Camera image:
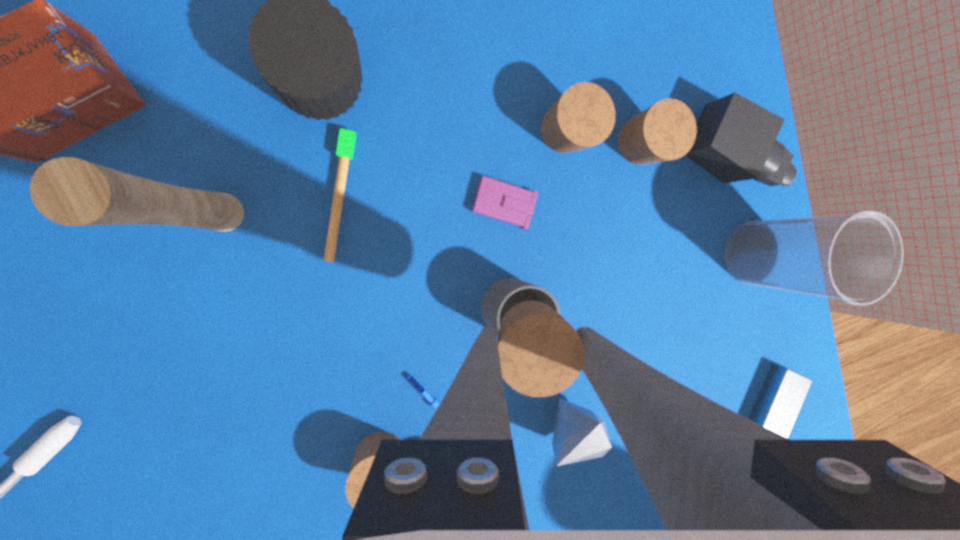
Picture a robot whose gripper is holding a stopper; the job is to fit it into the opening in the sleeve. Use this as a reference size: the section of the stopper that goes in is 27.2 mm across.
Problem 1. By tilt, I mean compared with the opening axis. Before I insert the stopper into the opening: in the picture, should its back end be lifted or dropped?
Lifted

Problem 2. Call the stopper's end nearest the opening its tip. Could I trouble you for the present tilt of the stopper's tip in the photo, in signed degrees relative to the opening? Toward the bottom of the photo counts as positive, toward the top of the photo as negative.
-4.5°

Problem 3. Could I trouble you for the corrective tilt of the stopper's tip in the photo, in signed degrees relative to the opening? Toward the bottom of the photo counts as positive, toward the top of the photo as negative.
+4.5°

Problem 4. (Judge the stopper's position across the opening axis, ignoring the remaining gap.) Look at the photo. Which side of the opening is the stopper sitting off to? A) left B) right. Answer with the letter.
A

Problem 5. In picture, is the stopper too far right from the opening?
No

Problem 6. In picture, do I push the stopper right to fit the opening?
Yes

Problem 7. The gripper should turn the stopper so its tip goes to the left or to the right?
So the tip goes to the left.
